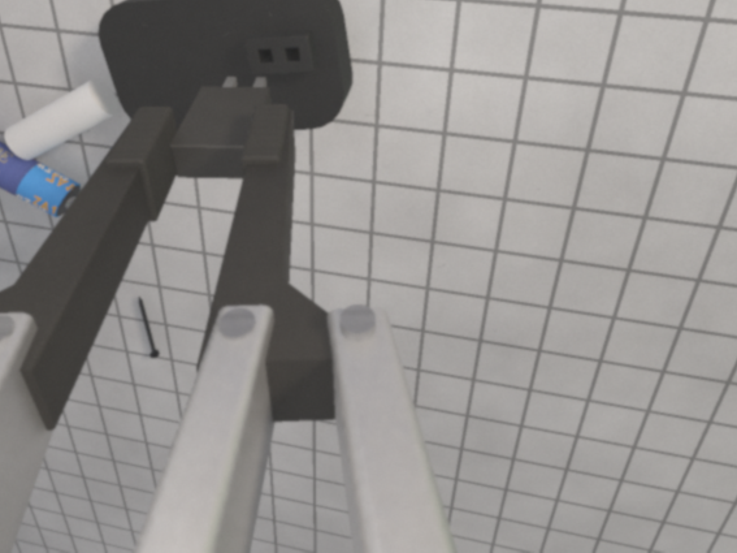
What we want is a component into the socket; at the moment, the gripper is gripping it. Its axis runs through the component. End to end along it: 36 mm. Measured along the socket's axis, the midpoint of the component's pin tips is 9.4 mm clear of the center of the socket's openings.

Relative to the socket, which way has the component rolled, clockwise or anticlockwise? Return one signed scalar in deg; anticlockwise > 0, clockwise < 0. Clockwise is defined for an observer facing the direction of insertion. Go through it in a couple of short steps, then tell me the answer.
Across its leading end, its midline runs from (227, 80) to (266, 81)
Matched to the socket, that would run from (228, 83) to (265, 78)
So it's rolled about 8° clockwise
So: -8

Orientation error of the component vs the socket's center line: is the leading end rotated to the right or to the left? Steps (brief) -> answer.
Leading end at (246, 80)
30 mm back along its center line: (218, 147)
If it were straight, that would be at (198, 134)
The difference has a component of 18.1 px to the right
At about 4.22 px/mm, that's 18.1 / 4.22 = 4.3 mm
Its tail end leans asin(4.3 / 30) = 8° that way, so its leading end points to the left
So: left

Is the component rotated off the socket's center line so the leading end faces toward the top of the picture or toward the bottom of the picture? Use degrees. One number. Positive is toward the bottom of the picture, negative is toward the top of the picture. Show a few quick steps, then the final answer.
Leading end at (246, 80)
30 mm back along its center line: (218, 147)
If it were straight, that would be at (198, 134)
The difference has a component of 12.2 px toward the bottom of the picture
At about 3.93 px/mm, that's 12.2 / 3.93 = 3.1 mm
Its tail end leans asin(3.1 / 30) = 6° that way, so its leading end points toward the top of the picture
So: -6

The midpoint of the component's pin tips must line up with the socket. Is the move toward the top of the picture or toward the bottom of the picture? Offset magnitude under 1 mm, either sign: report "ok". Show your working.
Leading end at (246, 80), socket at (278, 56)
Gap along the axis ≈ 9.4 mm
Pushed straight in, it lands at (259, 67)
Its miss has a component of 13.1 px toward the bottom of the picture
Scale that way ≈ 3.31 px/mm
Offset = 13.1 / 3.31 = 4.0 mm
So: up
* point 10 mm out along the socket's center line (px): (266, 69)
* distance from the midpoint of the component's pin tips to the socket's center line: 7.2 mm
